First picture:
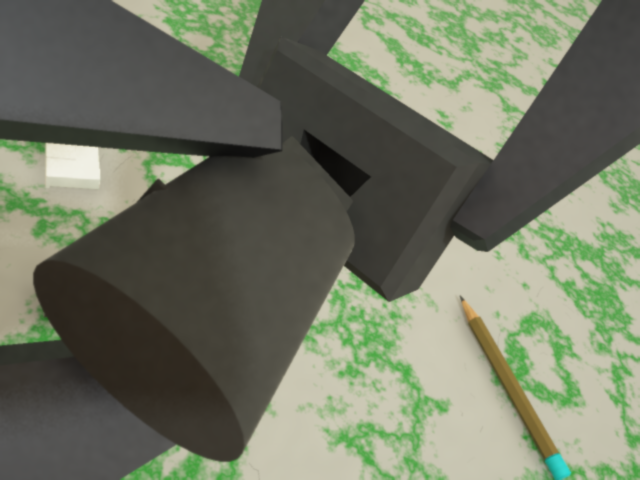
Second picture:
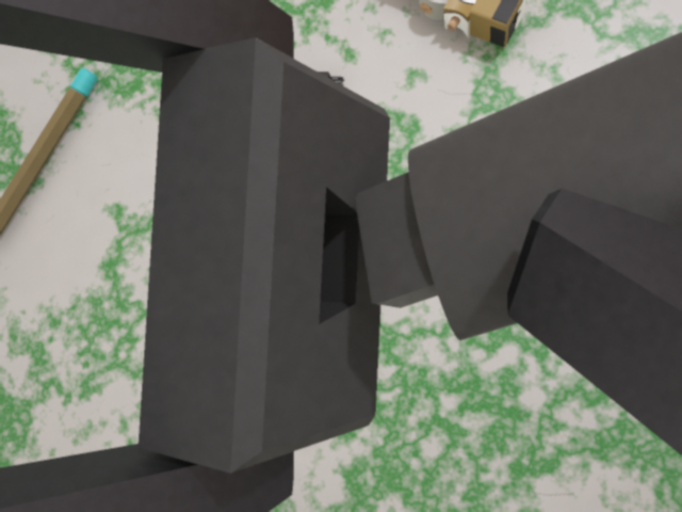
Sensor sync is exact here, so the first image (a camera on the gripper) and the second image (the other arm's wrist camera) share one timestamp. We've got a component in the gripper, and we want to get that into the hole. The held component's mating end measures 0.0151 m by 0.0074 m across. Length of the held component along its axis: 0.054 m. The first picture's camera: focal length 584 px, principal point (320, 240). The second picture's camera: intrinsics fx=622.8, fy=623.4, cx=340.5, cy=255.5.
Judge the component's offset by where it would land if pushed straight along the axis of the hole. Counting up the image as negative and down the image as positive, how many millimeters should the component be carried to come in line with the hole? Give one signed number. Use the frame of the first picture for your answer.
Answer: -1.7 mm
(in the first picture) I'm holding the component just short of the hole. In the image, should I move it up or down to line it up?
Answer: up
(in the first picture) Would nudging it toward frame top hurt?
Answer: No
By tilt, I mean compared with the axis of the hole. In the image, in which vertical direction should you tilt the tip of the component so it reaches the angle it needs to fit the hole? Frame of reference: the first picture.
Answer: Down
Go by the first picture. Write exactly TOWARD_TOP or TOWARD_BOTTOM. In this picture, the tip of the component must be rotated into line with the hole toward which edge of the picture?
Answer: TOWARD_BOTTOM
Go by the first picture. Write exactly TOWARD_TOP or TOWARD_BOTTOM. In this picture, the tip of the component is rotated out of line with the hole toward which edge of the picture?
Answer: TOWARD_TOP
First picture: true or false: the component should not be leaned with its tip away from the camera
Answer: true
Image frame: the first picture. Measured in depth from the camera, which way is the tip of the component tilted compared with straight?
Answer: Away from the camera
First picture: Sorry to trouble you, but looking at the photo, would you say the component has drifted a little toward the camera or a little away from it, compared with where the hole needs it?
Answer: away
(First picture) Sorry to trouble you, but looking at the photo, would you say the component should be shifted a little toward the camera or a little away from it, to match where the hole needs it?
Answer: toward
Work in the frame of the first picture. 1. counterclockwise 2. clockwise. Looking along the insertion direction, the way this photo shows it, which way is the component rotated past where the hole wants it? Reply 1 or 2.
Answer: 2
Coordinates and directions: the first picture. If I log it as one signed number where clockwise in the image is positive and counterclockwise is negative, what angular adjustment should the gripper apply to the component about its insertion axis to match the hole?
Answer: -20°
